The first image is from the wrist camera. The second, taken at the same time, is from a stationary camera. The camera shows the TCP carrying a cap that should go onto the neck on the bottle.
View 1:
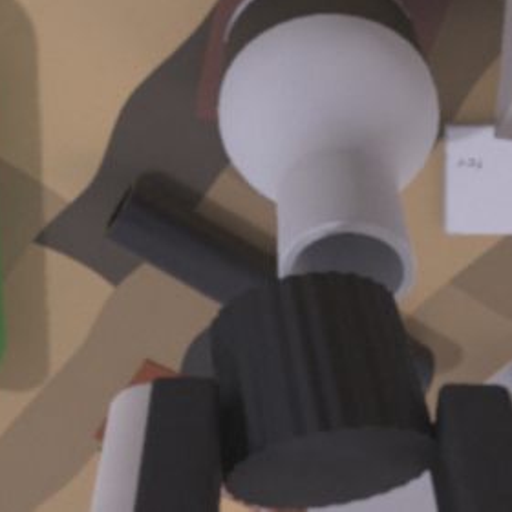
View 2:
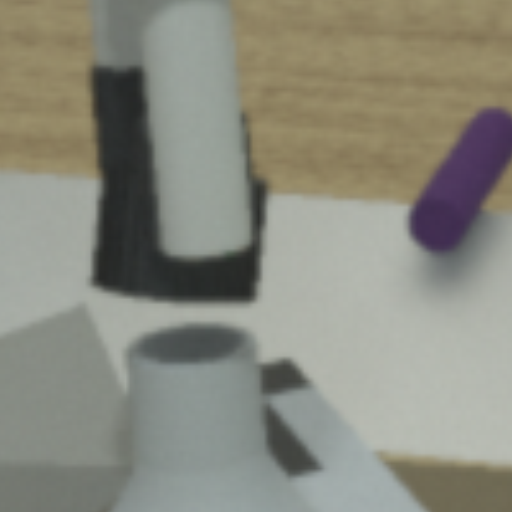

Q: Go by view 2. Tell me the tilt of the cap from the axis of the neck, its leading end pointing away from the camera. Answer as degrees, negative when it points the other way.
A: -11
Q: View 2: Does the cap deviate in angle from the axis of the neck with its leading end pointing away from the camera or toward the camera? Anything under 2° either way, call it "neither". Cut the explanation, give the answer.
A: toward
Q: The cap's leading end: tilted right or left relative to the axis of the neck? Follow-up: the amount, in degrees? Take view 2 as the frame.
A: left, 11°
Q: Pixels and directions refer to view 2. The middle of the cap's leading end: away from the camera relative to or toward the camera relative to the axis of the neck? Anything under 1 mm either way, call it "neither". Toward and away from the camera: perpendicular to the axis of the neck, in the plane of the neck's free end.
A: toward
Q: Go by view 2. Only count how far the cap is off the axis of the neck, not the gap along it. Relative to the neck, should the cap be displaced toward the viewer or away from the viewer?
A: Away from the viewer
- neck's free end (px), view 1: [347, 274]
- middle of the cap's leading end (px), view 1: [303, 321]
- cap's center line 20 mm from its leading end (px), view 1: [332, 469]
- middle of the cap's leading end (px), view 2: [174, 291]
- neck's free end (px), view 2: [190, 344]
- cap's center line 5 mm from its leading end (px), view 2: [176, 262]
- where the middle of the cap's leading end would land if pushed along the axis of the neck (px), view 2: [180, 362]
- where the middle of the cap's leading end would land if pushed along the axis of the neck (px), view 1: [299, 257]
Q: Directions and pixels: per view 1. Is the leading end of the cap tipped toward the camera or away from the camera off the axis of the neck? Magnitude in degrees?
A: toward, 13°
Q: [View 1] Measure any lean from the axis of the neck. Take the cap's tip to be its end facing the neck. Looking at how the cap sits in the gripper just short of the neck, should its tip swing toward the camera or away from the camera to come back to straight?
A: Its tip should swing 13° away from the camera.
